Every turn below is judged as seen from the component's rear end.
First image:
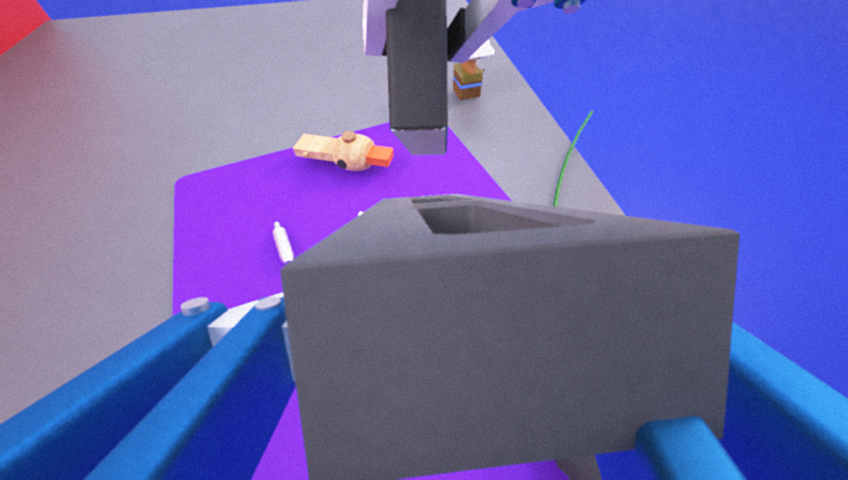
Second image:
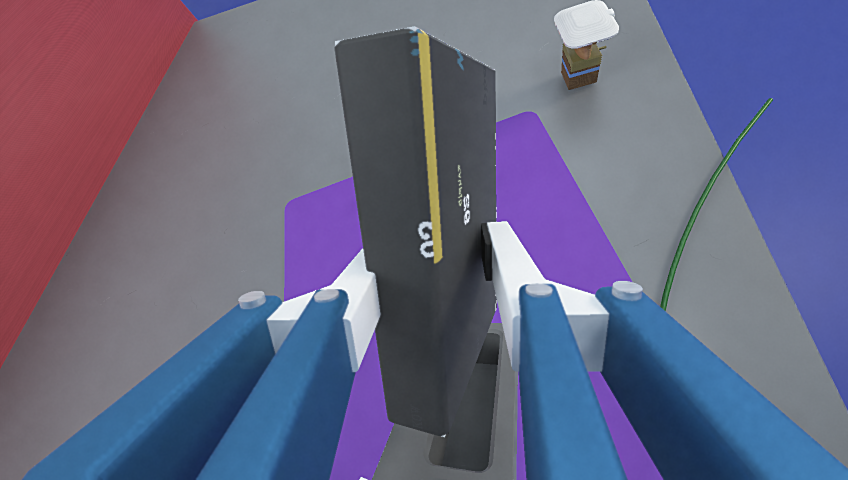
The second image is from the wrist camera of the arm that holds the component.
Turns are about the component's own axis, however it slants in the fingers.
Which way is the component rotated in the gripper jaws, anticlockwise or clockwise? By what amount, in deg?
17 degrees clockwise
